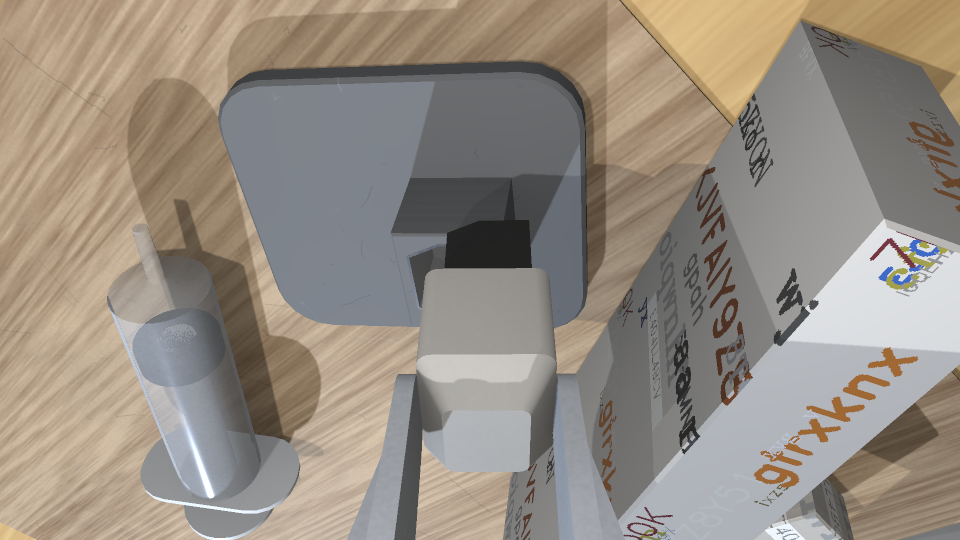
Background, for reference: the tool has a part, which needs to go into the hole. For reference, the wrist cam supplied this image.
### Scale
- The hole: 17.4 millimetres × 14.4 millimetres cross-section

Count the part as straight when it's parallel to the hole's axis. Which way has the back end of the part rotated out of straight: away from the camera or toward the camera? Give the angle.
Toward the camera, 3°
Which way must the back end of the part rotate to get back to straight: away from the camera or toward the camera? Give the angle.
Away from the camera, 3°
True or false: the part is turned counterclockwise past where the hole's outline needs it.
False
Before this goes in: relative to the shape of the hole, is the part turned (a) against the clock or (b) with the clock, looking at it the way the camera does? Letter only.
b
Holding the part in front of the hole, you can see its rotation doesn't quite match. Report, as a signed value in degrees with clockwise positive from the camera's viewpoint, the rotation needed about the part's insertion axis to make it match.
-5 degrees
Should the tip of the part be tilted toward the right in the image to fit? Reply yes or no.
yes
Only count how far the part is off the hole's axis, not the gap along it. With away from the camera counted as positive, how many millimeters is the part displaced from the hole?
-8.7 mm
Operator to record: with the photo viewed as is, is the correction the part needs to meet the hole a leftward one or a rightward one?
Leftward
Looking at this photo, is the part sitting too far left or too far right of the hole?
It's sitting too far right.
